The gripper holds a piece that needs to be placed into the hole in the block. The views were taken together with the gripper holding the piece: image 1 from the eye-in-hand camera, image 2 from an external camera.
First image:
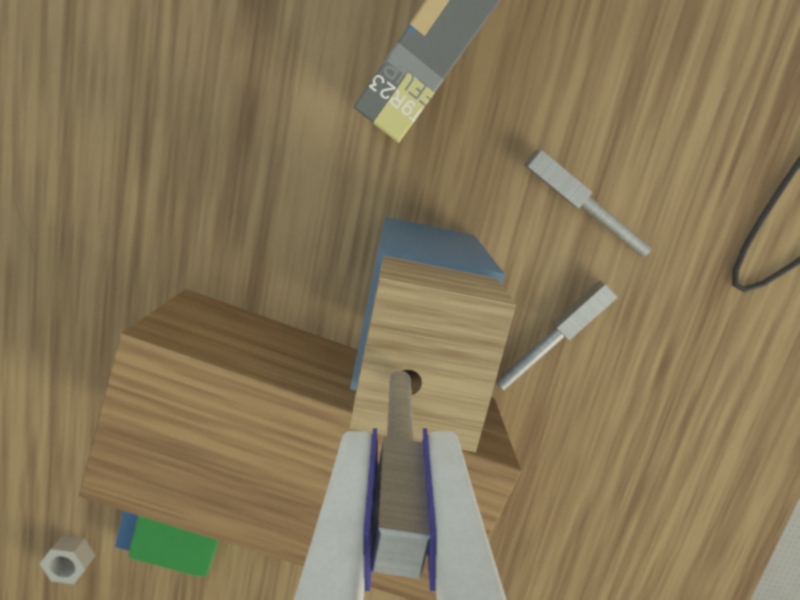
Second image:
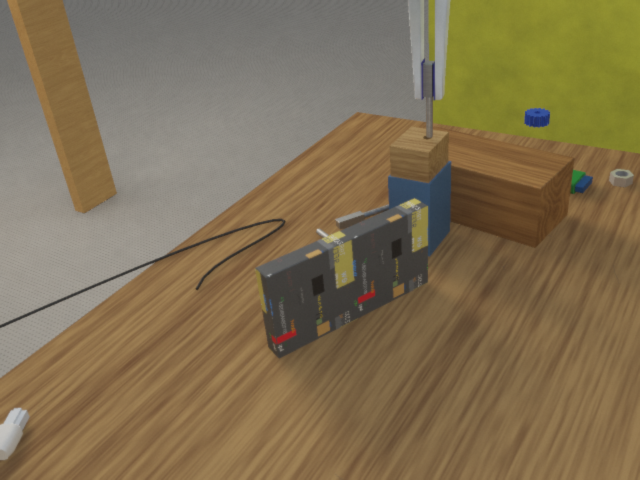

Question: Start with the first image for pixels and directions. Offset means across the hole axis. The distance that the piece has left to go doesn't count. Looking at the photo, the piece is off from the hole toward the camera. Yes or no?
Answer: Yes
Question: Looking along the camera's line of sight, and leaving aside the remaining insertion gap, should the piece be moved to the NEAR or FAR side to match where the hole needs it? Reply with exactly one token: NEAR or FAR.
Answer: FAR
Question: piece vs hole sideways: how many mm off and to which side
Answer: 2.1 mm, left
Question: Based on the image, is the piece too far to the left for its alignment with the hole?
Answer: Yes
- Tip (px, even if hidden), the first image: x=400, y=379
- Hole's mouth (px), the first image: x=407, y=382
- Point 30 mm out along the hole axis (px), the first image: x=409, y=440
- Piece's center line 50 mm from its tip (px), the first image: x=400, y=494
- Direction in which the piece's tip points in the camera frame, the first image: [0.00, -0.27, 0.96]
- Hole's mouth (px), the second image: x=427, y=137
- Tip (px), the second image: x=429, y=136
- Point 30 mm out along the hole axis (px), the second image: x=427, y=104
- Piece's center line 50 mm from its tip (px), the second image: x=429, y=80
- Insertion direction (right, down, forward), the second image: [0.09, 0.84, 0.53]
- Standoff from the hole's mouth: 1.4 mm
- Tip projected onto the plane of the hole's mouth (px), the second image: x=429, y=138
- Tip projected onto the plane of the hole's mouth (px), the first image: x=400, y=377
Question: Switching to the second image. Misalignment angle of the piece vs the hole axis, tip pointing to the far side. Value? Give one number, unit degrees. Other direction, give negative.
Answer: 0
